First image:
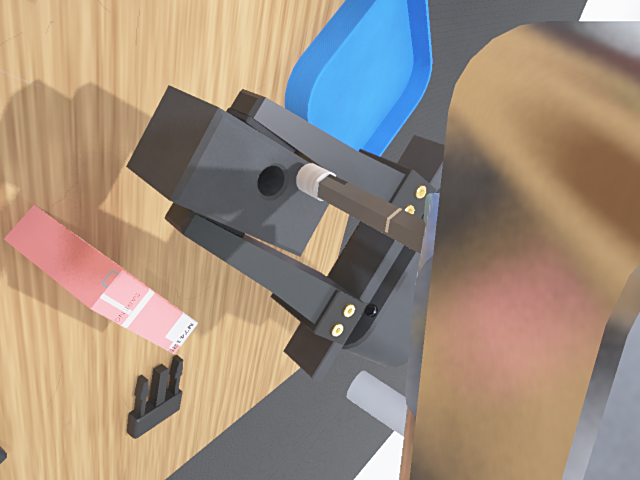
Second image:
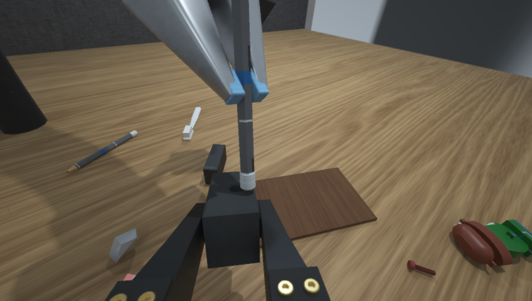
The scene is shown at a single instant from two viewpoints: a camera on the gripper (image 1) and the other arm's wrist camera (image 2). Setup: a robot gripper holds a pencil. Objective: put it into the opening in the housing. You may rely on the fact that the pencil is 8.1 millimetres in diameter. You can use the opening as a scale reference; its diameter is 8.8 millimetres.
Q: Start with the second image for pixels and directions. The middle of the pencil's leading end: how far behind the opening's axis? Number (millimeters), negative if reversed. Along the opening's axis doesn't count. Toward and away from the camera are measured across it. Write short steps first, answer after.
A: The second image: leading end at (248, 187), opening at (237, 187)
The first image: leading end at (306, 176), opening at (272, 182)
Let g be the gap along the axis, d the offset away from the second image's camera, and s the offset to the right in the second image
s ≈ 5.9 mm
In the second image it looks -0.7 mm out along the axis: 0.89 g + 0.45 d - 0.01 s = -0.7
In the first image it looks 7.2 mm out along the axis: 0.62 g - 0.79 d = 7.2
Solving: g = 2.8 mm, d = -6.9 mm
Answer: -6.9

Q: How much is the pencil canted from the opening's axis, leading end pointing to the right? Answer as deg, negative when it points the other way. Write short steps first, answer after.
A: Leading end at (248, 187)
50 mm back along its center line: (243, 90)
If it were straight, that would be at (244, 90)
The difference has a component of 0.8 px to the left
At about 2.18 px/mm, that's 0.8 / 2.18 = 0.4 mm
Its back end leans asin(0.4 / 50) = 0° that way
Answer: 0
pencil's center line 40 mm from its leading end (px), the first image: (409, 230)
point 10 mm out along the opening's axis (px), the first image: (293, 193)
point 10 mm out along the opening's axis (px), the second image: (236, 170)
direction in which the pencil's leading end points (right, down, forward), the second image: [0.01, 0.95, 0.31]
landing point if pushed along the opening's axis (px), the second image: (248, 192)
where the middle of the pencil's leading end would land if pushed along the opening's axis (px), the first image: (300, 173)
